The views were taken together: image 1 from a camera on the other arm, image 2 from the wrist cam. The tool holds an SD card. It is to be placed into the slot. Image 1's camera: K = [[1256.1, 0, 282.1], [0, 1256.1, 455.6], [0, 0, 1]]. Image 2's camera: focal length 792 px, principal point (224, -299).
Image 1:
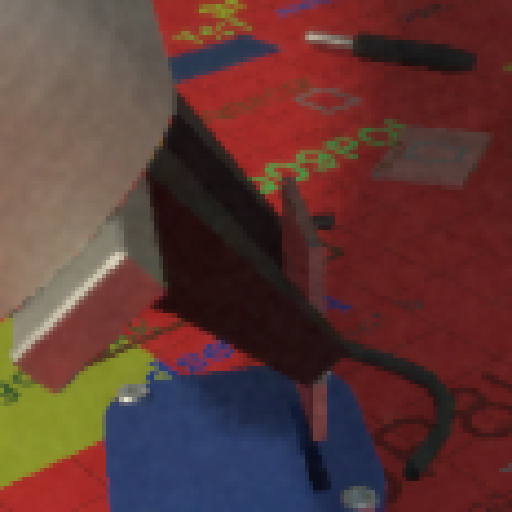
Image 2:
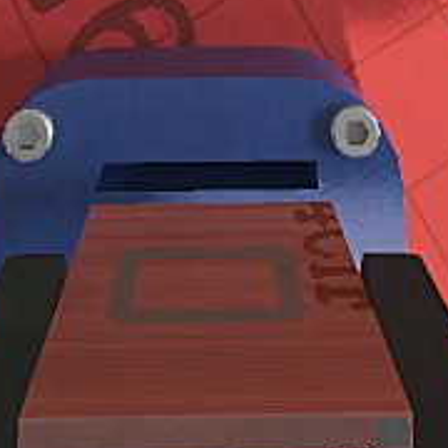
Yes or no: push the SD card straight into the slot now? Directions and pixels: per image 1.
Yes. It's lined up and straight, so slide it straight in.
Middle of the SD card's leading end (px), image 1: (306, 397)
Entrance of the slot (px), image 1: (309, 444)
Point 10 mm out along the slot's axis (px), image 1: (307, 393)
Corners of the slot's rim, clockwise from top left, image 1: (287, 403), (304, 401), (332, 490), (313, 492)
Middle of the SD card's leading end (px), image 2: (211, 213)
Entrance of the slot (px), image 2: (207, 176)
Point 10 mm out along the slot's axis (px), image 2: (207, 214)
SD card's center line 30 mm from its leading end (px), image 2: (216, 414)
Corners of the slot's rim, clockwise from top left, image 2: (95, 162), (317, 160), (318, 189), (94, 192)
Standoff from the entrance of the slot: 9 mm
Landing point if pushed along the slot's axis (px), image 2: (210, 177)
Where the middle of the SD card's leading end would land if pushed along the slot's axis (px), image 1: (308, 446)
